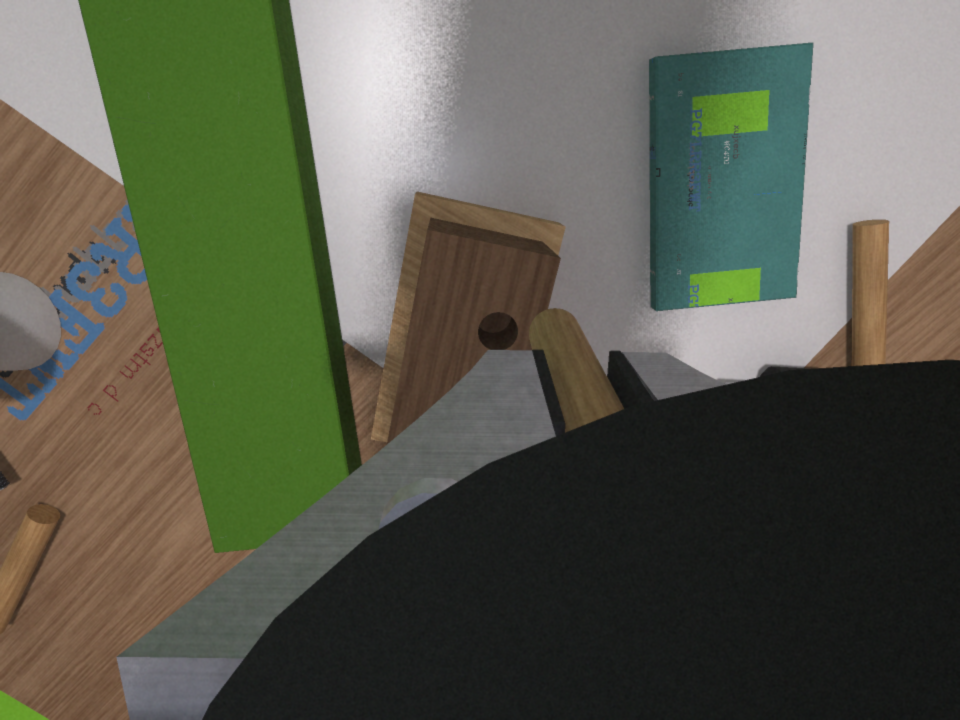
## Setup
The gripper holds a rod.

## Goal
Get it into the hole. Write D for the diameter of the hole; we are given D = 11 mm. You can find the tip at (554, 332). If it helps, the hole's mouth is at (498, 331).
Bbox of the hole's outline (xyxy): [478, 312, 517, 350]
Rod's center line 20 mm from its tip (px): (566, 365)
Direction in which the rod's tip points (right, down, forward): [0.00, -0.32, 0.95]
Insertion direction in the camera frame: [-0.05, -0.30, 0.95]
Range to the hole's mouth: 17.4 cm
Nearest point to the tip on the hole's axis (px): (513, 385)
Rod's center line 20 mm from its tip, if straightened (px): (572, 363)
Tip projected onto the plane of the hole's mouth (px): (529, 290)
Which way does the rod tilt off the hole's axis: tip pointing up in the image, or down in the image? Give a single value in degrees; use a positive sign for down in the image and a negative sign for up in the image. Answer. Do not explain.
-1
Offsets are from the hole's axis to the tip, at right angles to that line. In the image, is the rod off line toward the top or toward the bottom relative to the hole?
Toward the top
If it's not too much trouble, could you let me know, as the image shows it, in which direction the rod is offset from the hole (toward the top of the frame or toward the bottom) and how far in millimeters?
Toward the top of the frame, 11.2 mm
